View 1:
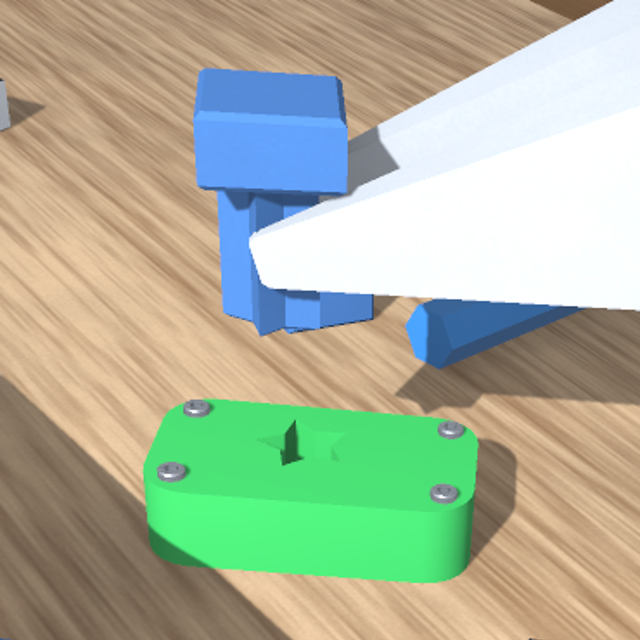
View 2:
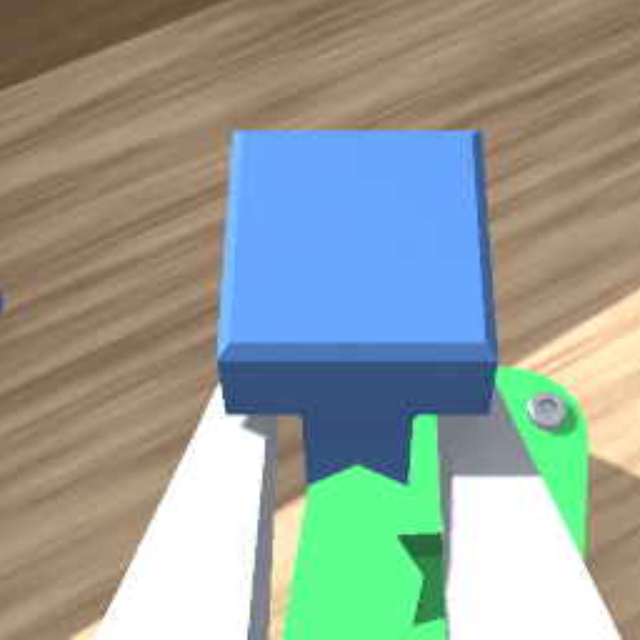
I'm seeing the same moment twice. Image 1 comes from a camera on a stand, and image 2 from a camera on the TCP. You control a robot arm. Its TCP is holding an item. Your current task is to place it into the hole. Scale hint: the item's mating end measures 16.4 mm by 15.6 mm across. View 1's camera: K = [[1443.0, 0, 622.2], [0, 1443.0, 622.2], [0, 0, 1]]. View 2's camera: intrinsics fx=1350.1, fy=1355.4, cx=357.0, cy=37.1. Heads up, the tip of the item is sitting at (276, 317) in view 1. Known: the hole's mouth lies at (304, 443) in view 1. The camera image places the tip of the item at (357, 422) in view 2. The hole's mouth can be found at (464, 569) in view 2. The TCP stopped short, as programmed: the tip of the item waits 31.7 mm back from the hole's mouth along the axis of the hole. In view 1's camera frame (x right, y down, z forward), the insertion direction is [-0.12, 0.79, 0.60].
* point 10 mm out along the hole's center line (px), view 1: (303, 396)
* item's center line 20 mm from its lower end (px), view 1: (273, 201)
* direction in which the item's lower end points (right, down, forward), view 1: [-0.12, 0.79, 0.60]
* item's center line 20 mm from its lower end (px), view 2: (357, 330)
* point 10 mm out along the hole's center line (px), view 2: (470, 539)
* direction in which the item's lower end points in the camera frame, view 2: [0.00, 0.64, 0.77]
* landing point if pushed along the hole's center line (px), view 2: (357, 533)
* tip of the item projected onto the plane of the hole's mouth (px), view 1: (280, 479)

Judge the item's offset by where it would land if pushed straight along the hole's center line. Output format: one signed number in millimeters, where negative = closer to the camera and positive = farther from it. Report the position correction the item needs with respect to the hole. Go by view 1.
12.8

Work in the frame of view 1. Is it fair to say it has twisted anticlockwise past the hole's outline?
Yes

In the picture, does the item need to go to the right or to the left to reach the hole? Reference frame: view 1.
It needs to go to the right.

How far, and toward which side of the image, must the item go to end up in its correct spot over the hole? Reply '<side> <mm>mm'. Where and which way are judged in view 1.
right 4.3mm
